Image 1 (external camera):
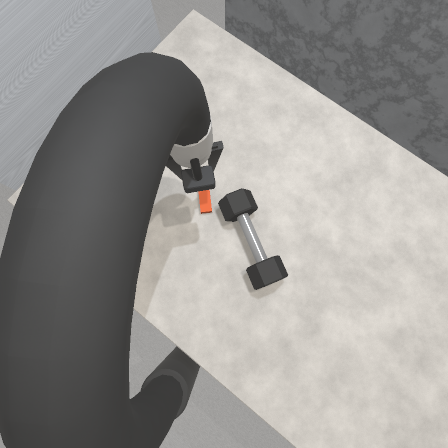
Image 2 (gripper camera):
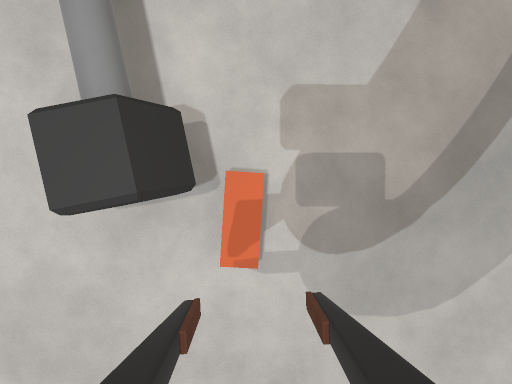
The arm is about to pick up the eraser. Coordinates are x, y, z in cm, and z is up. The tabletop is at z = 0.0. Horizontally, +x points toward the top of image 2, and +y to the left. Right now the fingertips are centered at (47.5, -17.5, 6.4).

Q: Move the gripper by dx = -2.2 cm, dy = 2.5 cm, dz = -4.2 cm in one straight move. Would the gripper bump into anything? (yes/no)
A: no

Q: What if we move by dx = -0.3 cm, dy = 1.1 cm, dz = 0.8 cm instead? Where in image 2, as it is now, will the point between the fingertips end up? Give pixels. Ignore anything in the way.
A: (225, 321)

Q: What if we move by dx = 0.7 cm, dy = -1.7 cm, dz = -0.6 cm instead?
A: (291, 280)

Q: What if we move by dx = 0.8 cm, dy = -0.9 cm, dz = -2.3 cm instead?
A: (270, 265)

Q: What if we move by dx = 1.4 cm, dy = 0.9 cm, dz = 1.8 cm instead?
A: (227, 288)
